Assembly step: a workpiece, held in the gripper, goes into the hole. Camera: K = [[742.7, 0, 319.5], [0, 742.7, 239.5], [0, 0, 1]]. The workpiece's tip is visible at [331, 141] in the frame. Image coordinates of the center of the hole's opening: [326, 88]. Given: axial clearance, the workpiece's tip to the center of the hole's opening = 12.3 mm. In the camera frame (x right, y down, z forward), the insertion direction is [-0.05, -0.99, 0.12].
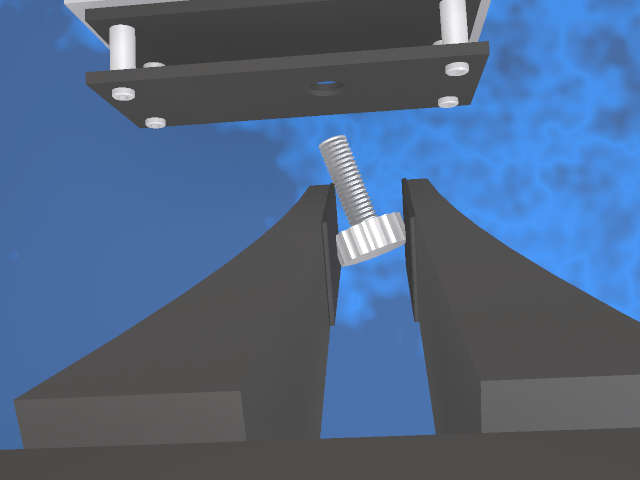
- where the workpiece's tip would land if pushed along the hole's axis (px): [328, 81]
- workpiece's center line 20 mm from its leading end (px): [368, 234]
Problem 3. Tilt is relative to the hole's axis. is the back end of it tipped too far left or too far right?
right
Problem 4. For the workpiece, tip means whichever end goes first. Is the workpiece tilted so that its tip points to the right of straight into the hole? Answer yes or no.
no
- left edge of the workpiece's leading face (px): [318, 146]
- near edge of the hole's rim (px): [326, 83]
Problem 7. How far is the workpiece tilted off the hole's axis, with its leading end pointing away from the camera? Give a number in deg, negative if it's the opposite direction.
1
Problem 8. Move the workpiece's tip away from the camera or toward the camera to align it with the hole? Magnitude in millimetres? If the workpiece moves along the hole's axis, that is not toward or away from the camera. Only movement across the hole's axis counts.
away, 4.6 mm
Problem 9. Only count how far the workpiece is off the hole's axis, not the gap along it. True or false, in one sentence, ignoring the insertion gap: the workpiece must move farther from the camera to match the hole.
True, it must move farther from the camera.
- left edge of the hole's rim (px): [308, 89]
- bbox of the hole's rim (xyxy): [308, 82, 344, 94]
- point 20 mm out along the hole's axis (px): [331, 184]
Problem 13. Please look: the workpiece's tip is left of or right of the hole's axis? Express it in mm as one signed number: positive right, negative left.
0.5
